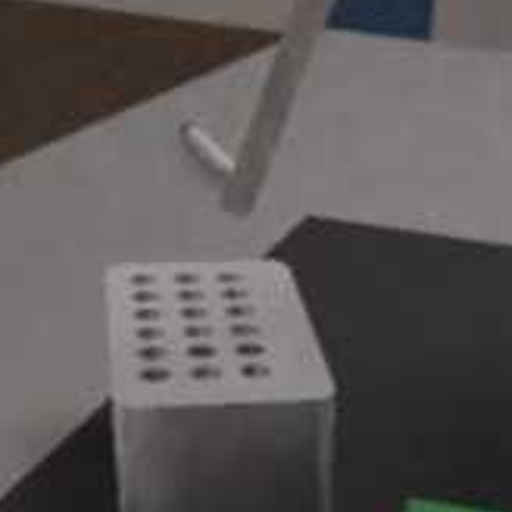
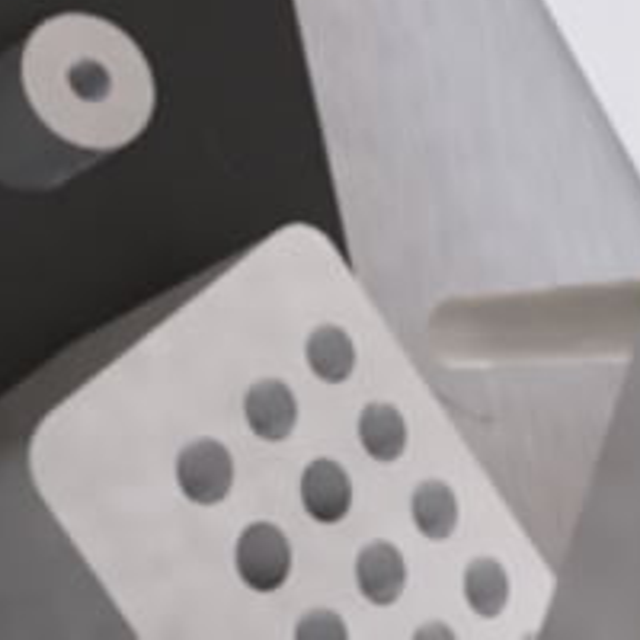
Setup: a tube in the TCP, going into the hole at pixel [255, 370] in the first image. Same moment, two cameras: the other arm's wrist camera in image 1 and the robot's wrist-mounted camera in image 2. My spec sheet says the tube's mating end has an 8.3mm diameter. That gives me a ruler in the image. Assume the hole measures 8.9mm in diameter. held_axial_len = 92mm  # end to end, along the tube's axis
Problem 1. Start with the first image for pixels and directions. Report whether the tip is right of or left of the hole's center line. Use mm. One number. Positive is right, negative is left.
-5.8
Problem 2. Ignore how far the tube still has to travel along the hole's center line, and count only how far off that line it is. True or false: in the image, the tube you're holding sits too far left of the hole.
True
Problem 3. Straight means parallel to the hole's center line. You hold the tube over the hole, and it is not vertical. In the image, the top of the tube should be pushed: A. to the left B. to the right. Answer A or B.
A
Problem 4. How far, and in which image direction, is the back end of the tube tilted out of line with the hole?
21° to the right
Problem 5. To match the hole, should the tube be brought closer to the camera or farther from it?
Farther
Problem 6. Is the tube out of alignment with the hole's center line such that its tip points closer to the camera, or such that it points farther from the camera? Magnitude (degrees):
6° closer
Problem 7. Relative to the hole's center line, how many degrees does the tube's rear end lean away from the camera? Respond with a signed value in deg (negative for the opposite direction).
6
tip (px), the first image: (233, 212)
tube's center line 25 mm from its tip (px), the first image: (269, 118)
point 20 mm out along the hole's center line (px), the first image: (255, 303)
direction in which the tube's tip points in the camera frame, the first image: [-0.39, 0.83, 0.39]
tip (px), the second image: (454, 331)
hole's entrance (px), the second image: (205, 470)
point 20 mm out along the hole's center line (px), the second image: (299, 427)
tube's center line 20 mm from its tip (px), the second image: (535, 325)
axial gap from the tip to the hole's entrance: 45.5 mm
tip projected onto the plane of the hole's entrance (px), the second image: (229, 435)
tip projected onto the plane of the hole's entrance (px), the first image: (234, 373)
